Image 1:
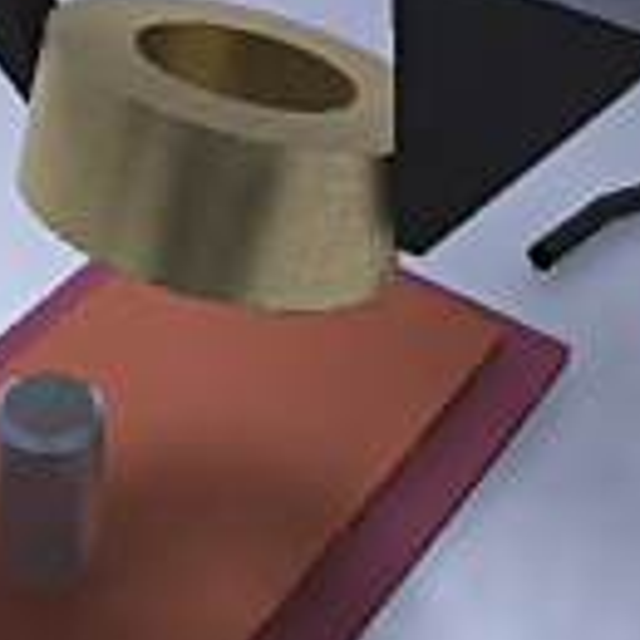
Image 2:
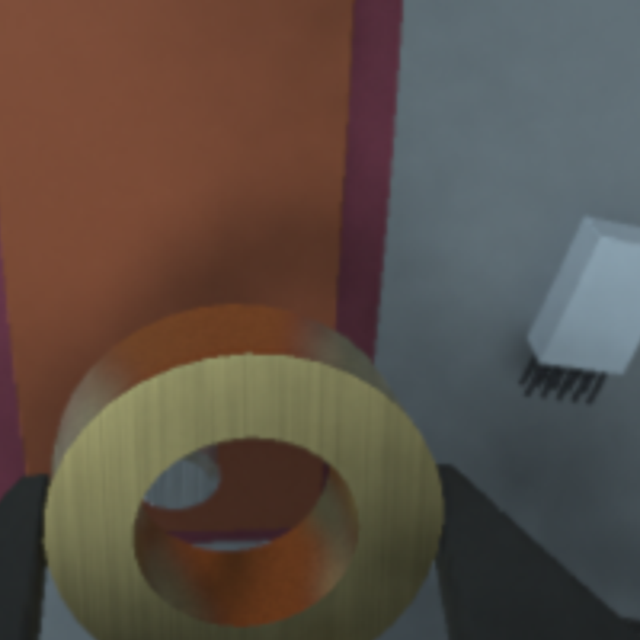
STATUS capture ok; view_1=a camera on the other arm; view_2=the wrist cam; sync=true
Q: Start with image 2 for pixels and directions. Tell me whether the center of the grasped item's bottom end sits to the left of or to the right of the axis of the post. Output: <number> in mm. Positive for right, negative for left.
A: 7.9

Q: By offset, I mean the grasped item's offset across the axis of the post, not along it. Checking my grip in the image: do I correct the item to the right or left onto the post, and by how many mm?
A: Left, 7.9 mm

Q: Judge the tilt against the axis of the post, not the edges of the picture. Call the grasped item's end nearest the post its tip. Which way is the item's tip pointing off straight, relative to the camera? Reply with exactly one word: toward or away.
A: away

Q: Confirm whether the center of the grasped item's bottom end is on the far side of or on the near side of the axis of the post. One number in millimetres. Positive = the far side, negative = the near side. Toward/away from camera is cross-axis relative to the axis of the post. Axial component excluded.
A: -20.4

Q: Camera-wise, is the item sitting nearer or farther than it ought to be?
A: nearer

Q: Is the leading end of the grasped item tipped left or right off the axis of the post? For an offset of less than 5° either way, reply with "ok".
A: ok

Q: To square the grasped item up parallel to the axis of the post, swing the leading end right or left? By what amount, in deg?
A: right, 3°
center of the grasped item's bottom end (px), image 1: [208, 212]
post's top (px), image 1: [48, 403]
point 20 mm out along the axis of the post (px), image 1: [46, 269]
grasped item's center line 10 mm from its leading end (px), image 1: [229, 132]
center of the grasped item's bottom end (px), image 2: [231, 467]
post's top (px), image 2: [174, 484]
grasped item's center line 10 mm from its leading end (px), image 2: [239, 503]
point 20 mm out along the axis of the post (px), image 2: [176, 580]
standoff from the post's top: 18.7 mm
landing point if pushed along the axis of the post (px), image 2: [224, 379]
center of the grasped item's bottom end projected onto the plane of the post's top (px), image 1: [199, 334]

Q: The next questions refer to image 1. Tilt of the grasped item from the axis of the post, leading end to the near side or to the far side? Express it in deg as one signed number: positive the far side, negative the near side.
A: -13

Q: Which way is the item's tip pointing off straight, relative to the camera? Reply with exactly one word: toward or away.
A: toward
